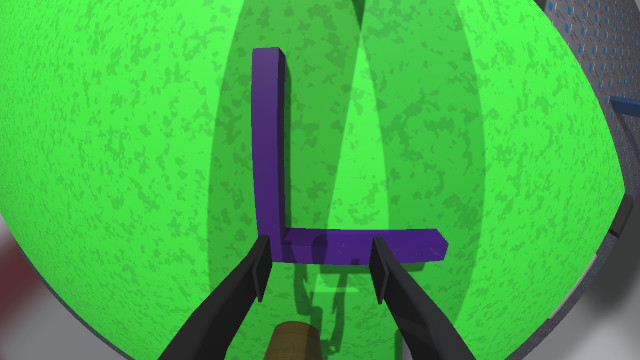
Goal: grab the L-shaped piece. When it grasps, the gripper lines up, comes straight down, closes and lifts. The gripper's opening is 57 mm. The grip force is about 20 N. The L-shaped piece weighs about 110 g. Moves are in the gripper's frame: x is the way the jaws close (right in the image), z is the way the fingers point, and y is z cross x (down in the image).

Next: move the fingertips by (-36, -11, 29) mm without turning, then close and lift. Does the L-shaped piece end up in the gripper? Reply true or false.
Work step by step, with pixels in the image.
Open fingertips: (227, 209) and (309, 212)
Their height above the table: 29 mm
Way in: clear.
Between the pads: nothing. They close 3 mm short of it.
Answer: false

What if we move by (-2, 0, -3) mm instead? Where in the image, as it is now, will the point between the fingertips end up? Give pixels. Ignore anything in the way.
(316, 255)

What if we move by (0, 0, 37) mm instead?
(321, 222)

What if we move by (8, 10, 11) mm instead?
(333, 255)

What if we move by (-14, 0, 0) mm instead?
(296, 251)

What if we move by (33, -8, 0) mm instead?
(379, 239)

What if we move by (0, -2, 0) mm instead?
(320, 249)

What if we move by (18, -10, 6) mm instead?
(353, 231)

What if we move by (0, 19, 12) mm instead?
(320, 265)
